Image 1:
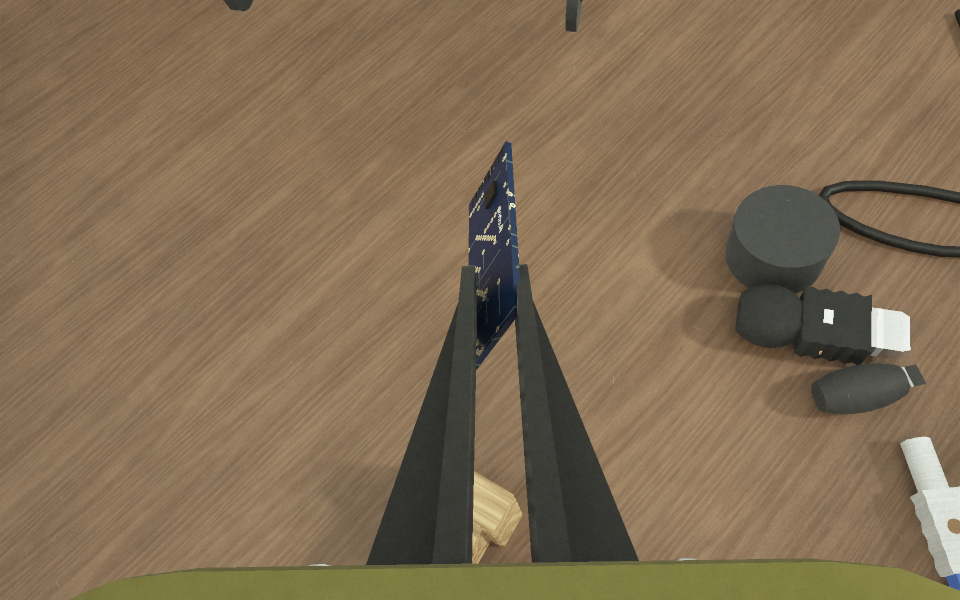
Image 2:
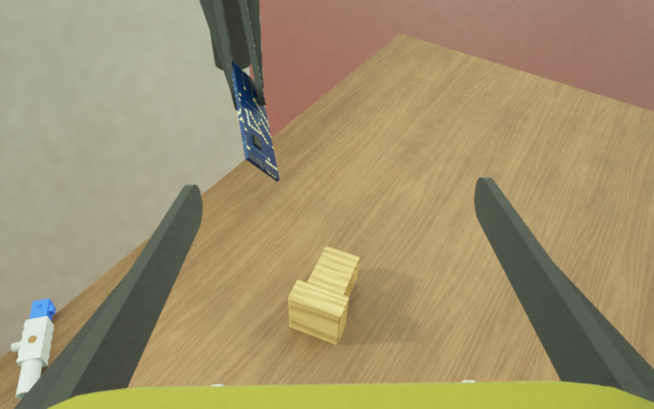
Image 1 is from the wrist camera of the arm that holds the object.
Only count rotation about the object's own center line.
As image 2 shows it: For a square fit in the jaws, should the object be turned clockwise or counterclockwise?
Clockwise
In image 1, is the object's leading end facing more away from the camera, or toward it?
Away
